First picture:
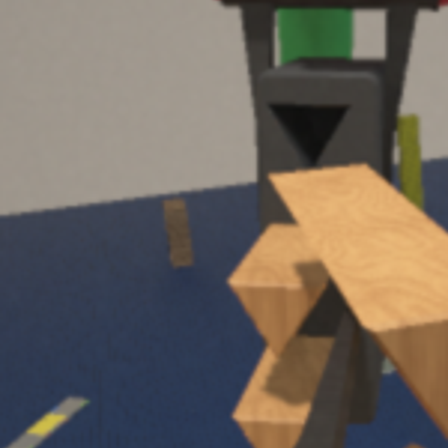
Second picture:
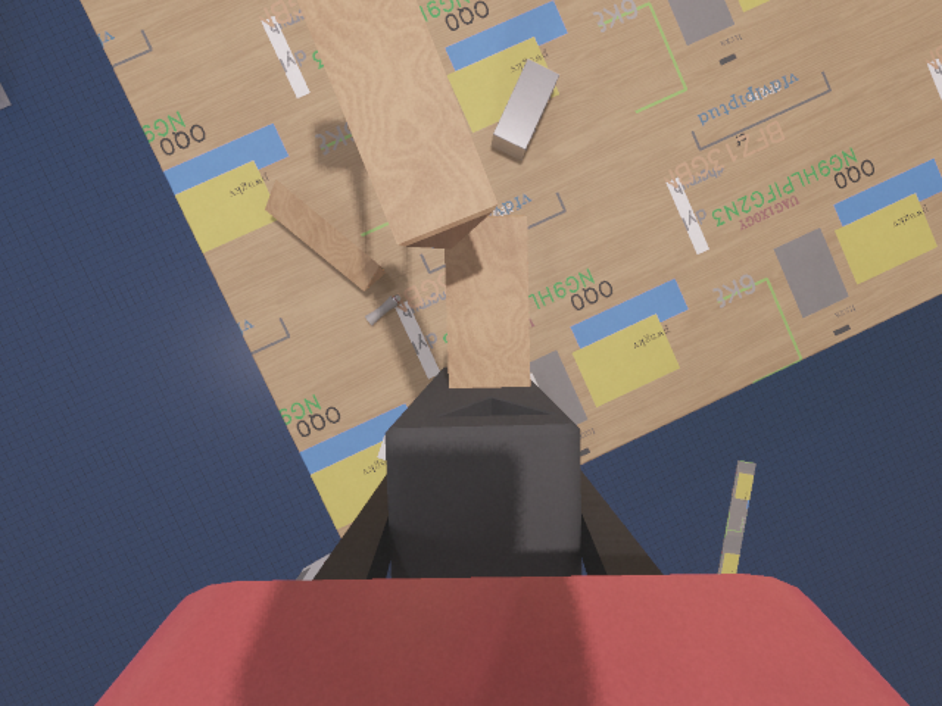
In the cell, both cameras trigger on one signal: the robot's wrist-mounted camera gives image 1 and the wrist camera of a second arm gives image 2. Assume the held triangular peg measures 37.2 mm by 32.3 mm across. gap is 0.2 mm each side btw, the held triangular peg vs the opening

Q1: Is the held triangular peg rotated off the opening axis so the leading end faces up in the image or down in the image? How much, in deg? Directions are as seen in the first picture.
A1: Up, 1°
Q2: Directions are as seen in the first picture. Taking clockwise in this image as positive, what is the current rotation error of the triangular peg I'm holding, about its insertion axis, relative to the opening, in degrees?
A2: -3°
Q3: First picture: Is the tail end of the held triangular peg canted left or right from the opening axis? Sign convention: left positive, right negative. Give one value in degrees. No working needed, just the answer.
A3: -20
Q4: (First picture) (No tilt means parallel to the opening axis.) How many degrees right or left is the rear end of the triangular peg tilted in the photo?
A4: 20° right.
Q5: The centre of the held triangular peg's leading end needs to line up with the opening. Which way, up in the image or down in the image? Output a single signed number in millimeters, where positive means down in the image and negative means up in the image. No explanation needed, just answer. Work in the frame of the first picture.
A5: -15.8
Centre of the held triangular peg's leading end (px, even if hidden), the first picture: (318, 196)
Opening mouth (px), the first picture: (308, 129)
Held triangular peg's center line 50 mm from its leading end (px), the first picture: (350, 236)
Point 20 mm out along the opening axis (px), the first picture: (301, 136)
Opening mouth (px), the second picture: (493, 408)
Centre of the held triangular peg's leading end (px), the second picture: (449, 236)
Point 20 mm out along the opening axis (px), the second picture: (491, 349)
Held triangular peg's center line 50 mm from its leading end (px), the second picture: (398, 108)
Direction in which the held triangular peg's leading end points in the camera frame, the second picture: [0.38, 0.93, 0.03]
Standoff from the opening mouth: 61.4 mm
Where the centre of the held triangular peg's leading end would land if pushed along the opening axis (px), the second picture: (455, 400)
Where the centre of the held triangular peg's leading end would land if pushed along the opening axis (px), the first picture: (339, 164)
